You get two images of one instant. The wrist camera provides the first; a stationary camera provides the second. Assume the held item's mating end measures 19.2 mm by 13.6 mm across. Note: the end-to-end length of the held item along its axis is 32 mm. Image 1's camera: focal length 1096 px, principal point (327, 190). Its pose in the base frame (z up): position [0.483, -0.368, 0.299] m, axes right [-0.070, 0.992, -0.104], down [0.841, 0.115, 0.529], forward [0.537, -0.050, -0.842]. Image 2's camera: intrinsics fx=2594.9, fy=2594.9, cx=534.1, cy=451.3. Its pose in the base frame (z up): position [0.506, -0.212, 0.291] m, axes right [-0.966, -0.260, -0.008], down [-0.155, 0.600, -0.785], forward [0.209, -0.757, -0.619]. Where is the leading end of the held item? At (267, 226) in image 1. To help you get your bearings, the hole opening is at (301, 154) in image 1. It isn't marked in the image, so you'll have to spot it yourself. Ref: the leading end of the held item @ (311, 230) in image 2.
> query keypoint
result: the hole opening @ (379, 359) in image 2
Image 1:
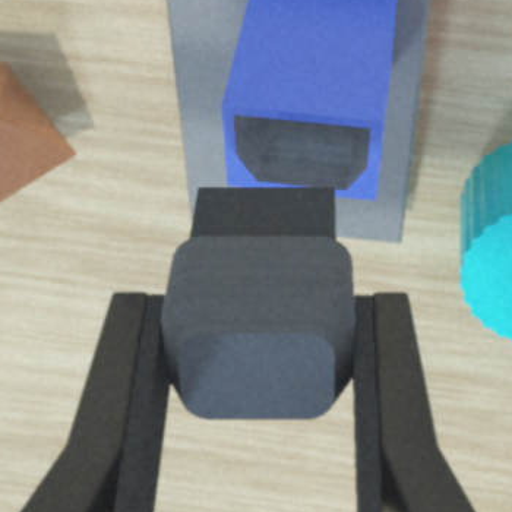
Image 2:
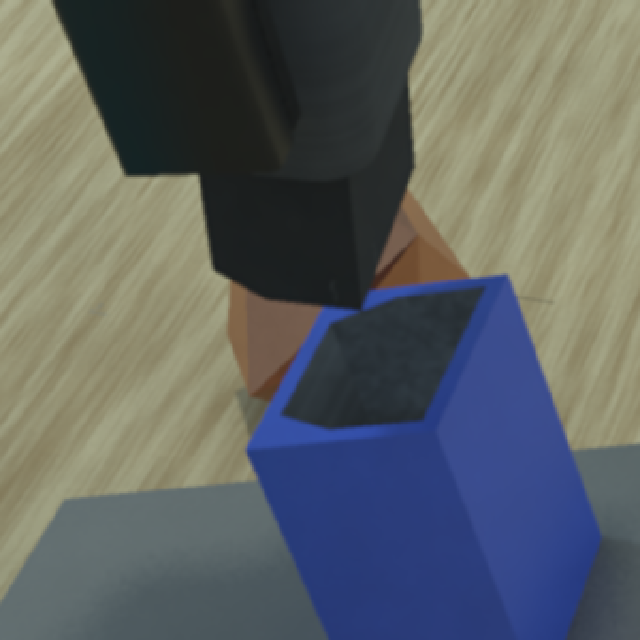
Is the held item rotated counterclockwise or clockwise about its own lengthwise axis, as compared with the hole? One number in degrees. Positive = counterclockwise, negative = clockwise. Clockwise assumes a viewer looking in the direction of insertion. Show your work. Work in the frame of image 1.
Across its tip, its midline runs from (201, 226) to (334, 226)
Matched to the hole, that would run from (200, 224) to (334, 228)
So it's rolled about 2° counterclockwise
So: 2
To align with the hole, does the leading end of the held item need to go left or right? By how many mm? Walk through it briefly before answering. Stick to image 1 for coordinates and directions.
Tip at (267, 226), hole at (301, 154)
Gap along the axis ≈ 11.5 mm
Pushed straight in, it lands at (279, 167)
Its miss has a component of 19.6 px left
Scale that way ≈ 6.69 px/mm
Offset = 19.6 / 6.69 = 2.9 mm
So: right, 2.9 mm
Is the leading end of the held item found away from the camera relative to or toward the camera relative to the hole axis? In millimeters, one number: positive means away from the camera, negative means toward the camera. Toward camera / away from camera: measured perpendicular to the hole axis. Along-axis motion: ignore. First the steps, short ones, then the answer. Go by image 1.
Image 1: tip at (267, 226), hole at (301, 154)
Image 2: tip at (311, 230), hole at (379, 359)
Let g be the gap along the axis, d the offset away from image 1's camera, and s the offset to the right in image 1
s ≈ -2.9 mm
In image 1 it looks 11.0 mm out along the axis: 0.74 g + 0.67 d + 0.01 s = 11.0
In image 2 it looks -1.3 mm across the axis (right is positive): -0.81 d - 0.59 s = -1.3
Solving: g = 11.5 mm, d = 3.7 mm
So: 3.7
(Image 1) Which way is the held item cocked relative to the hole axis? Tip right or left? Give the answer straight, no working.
left
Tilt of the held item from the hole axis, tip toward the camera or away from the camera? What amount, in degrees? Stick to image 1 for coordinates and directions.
away, 18°
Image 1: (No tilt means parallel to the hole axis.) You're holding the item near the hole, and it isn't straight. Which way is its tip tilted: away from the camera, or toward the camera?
away
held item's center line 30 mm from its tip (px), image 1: (257, 364)
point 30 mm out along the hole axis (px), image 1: (271, 322)
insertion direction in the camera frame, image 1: [0.12, -0.75, 0.65]
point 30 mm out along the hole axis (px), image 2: (257, 51)
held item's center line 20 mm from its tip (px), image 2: (290, 34)
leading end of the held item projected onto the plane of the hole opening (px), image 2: (356, 341)
